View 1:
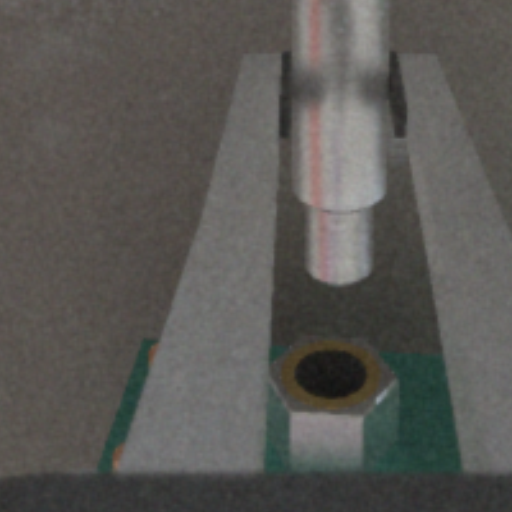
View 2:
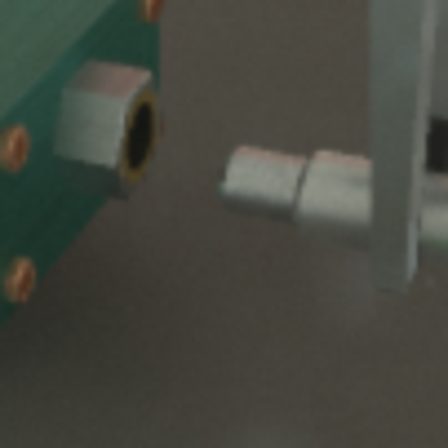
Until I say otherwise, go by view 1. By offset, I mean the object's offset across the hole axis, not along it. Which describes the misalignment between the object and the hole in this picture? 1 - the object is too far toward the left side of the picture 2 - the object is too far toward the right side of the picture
2
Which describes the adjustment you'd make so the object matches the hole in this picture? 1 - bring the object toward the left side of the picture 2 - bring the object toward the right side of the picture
1
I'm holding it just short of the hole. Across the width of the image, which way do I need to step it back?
To the left.
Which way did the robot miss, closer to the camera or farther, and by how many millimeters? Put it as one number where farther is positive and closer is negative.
+3.5 mm
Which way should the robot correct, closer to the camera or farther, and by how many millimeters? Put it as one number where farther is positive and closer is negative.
-3.5 mm
